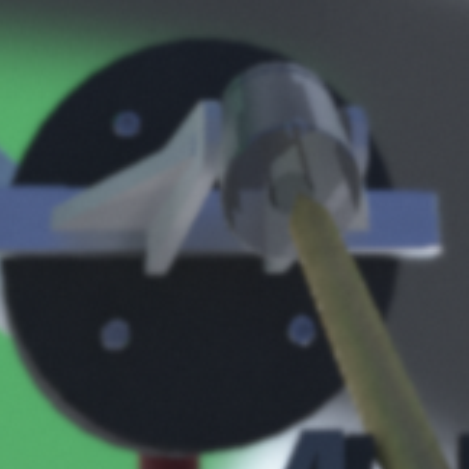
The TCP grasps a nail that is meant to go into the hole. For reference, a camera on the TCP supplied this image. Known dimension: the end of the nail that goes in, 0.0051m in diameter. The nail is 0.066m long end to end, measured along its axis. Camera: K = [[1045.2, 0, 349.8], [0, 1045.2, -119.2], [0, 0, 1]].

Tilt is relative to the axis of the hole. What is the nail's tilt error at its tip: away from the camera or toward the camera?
The tip is off by 3° toward the camera.
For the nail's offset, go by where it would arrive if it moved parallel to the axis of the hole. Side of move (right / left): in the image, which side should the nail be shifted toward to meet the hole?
Left
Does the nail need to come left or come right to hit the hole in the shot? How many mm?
Left, 1 mm
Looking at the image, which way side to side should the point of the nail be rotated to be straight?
Right
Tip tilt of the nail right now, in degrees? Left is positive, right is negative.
+5°
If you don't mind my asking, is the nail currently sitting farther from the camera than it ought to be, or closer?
closer
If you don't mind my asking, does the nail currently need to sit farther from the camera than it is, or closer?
farther
